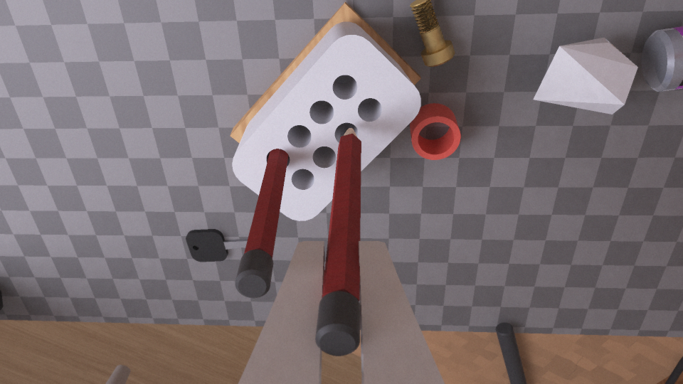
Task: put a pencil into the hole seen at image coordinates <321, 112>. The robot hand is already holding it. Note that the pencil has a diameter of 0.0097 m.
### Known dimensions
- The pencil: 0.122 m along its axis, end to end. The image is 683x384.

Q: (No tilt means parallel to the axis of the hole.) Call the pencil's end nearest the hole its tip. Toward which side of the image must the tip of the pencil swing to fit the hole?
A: Left
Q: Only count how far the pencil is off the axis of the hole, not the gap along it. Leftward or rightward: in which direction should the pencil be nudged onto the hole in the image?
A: Leftward
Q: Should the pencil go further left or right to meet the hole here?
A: left
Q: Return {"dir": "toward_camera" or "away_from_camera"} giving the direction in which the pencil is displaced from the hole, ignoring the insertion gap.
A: {"dir": "away_from_camera"}
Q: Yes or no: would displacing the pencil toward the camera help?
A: Yes
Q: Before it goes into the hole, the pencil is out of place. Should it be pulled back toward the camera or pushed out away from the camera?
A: Pulled back
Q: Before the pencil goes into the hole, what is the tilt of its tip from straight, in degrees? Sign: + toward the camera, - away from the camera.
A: +4°
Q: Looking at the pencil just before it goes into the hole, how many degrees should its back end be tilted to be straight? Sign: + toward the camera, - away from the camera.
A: +4°
